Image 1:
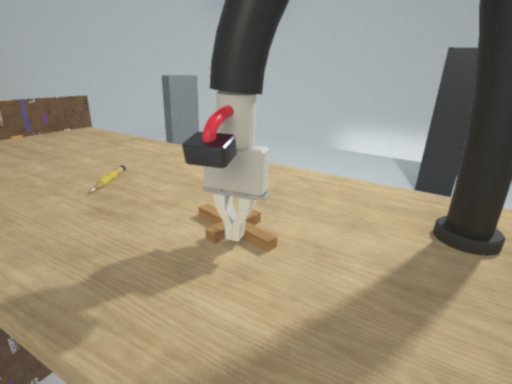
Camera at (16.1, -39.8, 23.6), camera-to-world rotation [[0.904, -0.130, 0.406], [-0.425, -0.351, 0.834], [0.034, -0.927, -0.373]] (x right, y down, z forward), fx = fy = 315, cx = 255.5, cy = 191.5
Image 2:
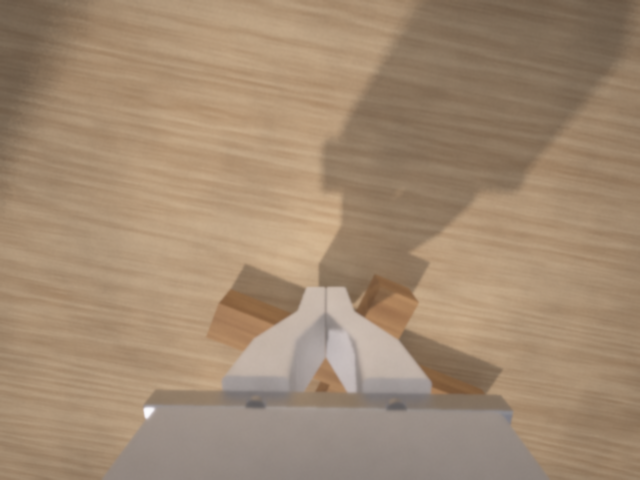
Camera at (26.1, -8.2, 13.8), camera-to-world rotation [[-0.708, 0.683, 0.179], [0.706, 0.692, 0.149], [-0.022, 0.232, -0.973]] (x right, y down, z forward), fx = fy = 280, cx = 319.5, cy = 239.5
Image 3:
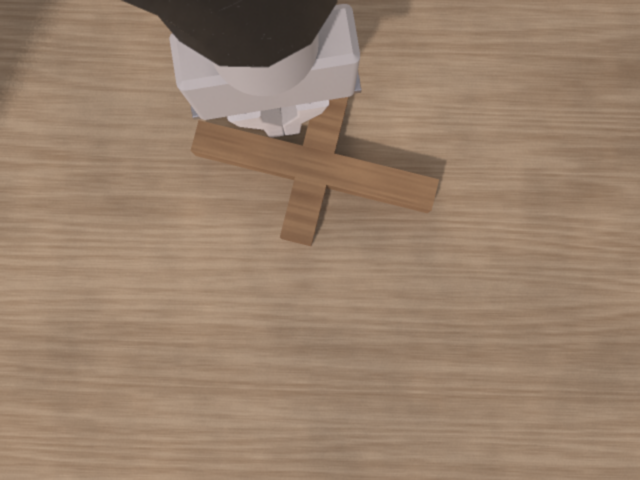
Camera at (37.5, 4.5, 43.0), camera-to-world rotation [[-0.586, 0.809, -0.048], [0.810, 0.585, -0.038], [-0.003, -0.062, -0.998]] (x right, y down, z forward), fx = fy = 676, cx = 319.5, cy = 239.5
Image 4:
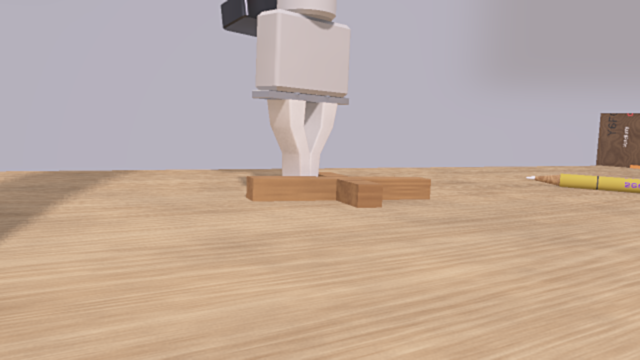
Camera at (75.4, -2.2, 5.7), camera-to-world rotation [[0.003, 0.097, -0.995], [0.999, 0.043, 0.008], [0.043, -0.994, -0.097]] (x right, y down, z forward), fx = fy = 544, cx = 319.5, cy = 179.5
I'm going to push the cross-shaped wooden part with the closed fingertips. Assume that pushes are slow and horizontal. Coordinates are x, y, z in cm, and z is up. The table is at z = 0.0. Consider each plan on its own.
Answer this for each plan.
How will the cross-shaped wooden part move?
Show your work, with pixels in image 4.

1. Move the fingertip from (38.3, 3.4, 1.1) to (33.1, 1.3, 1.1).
Center of mass: (342, 188)
Path: (397, 196) to (361, 186)
Looking along the push, its line passes 0.9 cm right of the center of mass.
Pushing on the right turns it counterclockwise.
Answer: It slides, and turns counterclockwise by about 15° (seen from above).

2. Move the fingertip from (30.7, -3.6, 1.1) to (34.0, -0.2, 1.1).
Center of mass: (342, 188)
Path: (299, 181) to (341, 188)
Looking along the push, its line passes 1.5 cm right of the center of mass.
Pushing on the right turns it counterclockwise.
Answer: It slides, and turns counterclockwise by about 30° (seen from above).

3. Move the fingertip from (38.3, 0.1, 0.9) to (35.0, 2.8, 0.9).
Center of mass: (342, 188)
Path: (349, 197) to (382, 192)
Looking along the push, its line passes 4.1 cm right of the center of mass.
Pushing on the right turns it counterclockwise.
Answer: It slides, and turns counterclockwise by about 25° (seen from above).
